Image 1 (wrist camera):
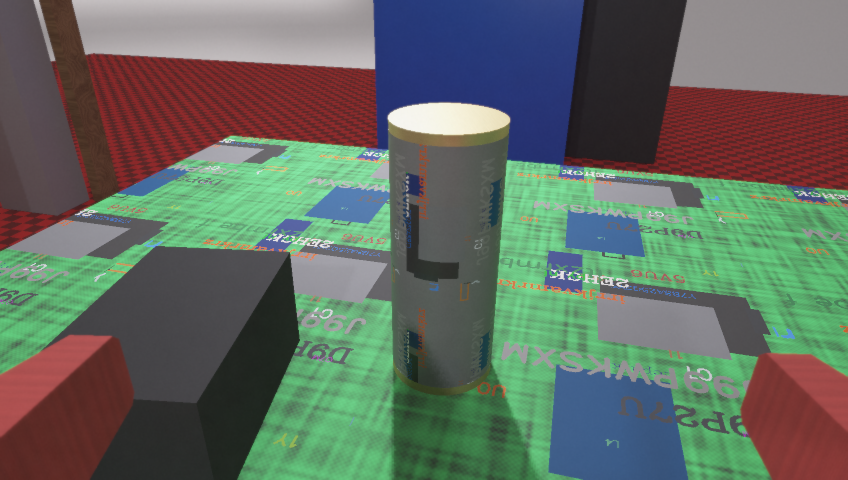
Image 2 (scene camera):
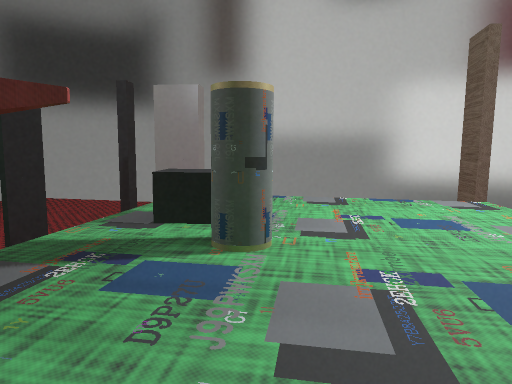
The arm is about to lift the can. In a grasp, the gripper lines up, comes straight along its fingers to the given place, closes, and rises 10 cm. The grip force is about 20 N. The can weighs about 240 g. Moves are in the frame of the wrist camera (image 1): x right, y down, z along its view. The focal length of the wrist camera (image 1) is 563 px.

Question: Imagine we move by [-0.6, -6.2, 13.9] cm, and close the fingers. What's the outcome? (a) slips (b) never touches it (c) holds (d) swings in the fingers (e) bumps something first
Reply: a
